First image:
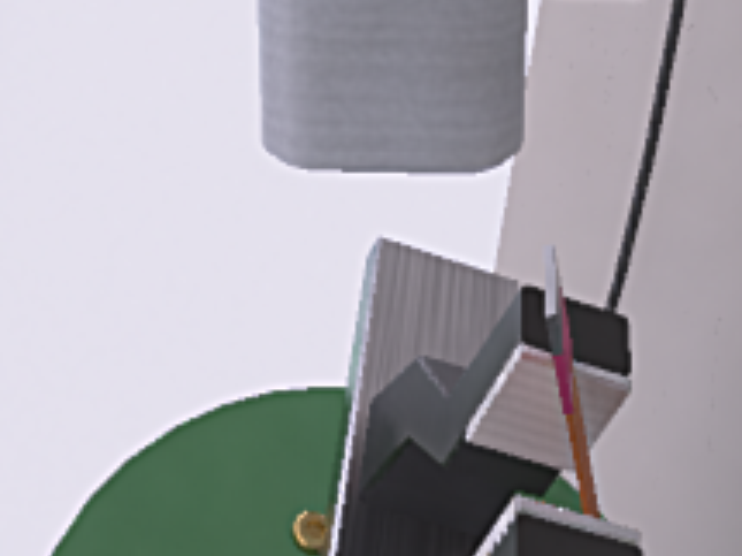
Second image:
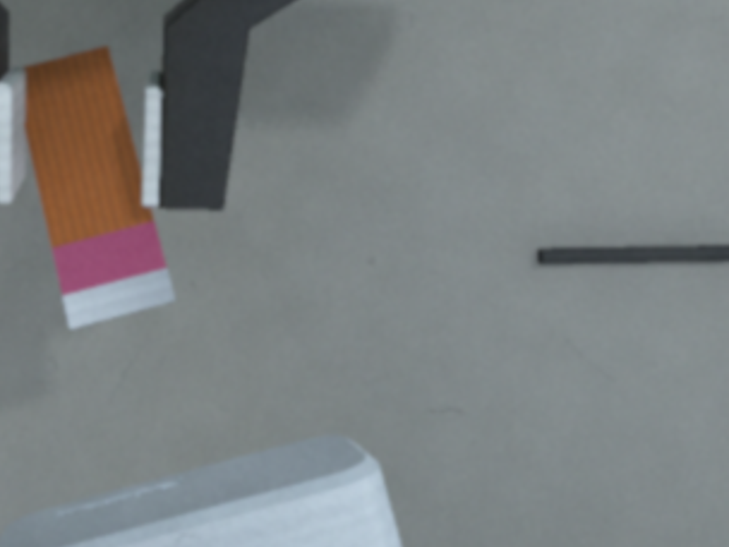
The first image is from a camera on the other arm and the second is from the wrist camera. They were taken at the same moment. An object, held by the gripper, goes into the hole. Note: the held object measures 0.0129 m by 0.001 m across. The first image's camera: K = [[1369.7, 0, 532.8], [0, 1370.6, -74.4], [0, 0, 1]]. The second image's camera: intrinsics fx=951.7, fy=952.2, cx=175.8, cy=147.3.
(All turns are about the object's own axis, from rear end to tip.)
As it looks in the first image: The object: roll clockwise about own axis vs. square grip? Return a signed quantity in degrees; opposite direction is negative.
-3
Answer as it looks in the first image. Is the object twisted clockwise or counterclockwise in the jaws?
Counterclockwise
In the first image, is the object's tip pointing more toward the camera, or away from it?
Toward
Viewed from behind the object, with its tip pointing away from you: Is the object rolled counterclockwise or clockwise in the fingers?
Clockwise
